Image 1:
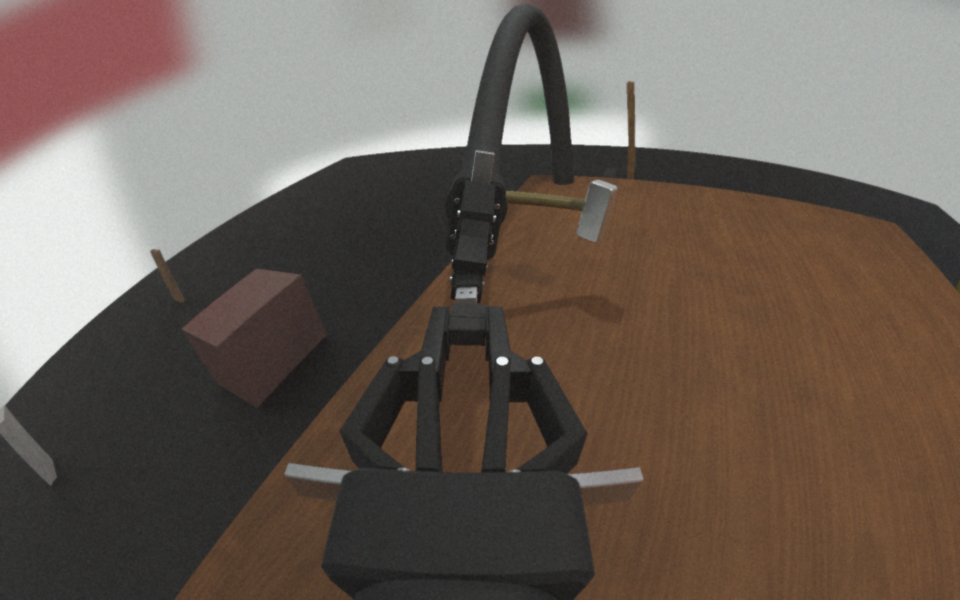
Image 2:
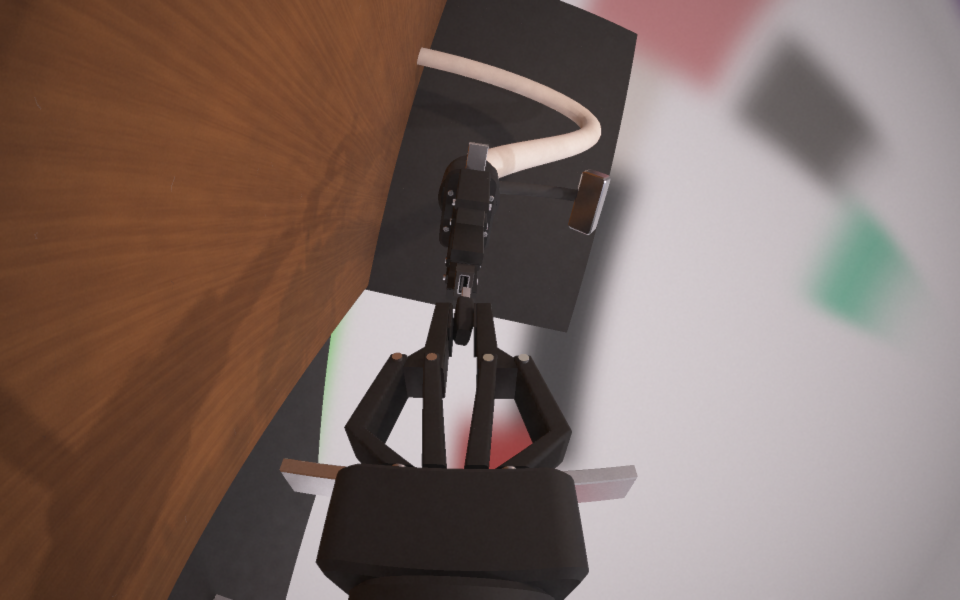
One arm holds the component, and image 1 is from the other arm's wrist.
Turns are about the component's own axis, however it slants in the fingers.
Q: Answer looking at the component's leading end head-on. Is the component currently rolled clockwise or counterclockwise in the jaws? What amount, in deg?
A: counterclockwise, 11.7°

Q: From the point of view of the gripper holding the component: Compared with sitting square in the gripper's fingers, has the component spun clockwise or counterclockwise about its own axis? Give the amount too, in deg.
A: clockwise, 11.7°
